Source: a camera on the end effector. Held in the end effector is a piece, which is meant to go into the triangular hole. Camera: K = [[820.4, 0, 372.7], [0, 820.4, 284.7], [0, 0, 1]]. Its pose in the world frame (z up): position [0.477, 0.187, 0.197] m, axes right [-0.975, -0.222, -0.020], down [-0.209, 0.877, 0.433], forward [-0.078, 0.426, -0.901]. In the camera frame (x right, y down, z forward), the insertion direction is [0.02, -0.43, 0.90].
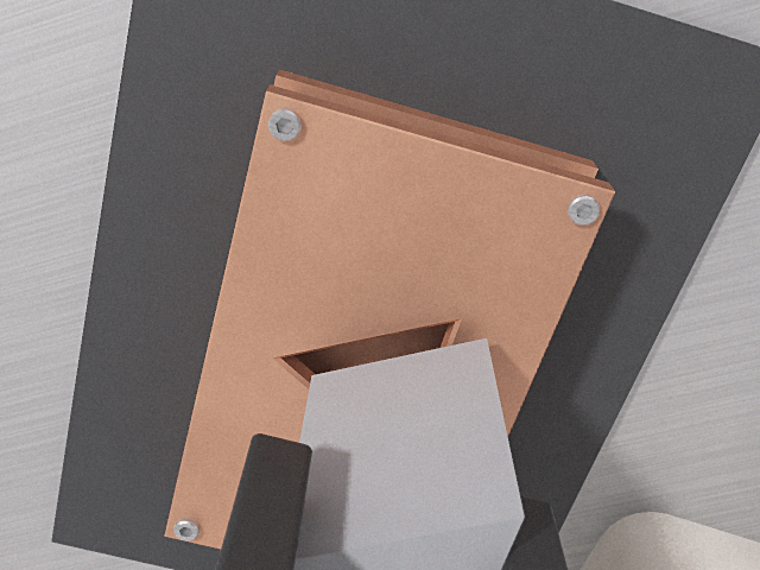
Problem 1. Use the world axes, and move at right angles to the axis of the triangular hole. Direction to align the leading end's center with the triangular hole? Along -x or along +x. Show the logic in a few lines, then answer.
Move right ≈ -7.4 mm, along [-0.97, -0.24, 0.00]
Move to the far side ≈ -0.8 mm, along [-0.24, 0.97, 0.00]
x: -7.4 × -0.97 + -0.8 × -0.24 = 7.4 mm
So: +x
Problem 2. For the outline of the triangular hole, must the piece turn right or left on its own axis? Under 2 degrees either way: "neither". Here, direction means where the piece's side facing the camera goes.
neither
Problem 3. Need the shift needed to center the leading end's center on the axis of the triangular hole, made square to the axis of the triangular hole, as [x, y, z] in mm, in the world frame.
[7.4, 1.0, 0.0]
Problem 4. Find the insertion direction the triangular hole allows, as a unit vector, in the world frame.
[0.00, 0.00, -1.00]
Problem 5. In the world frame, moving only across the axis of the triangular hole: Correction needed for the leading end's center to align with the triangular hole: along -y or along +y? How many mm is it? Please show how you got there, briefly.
Move right ≈ -7.4 mm, along [-0.97, -0.24, 0.00]
Move to the far side ≈ -0.8 mm, along [-0.24, 0.97, 0.00]
y: -7.4 × -0.24 + -0.8 × 0.97 = 1.0 mm
So: 1.0 mm +y
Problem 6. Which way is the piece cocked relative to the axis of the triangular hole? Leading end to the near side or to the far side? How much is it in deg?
1 degree to the far side
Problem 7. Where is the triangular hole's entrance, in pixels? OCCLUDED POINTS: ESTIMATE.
[379, 385]
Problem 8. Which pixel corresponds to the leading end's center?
[410, 400]
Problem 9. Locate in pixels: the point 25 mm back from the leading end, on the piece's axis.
[412, 464]
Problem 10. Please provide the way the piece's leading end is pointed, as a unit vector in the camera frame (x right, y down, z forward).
[0.03, -0.42, 0.91]
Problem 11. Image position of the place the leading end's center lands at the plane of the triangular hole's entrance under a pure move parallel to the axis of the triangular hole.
[409, 388]
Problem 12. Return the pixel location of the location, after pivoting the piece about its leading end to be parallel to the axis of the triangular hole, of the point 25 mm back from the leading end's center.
[412, 466]
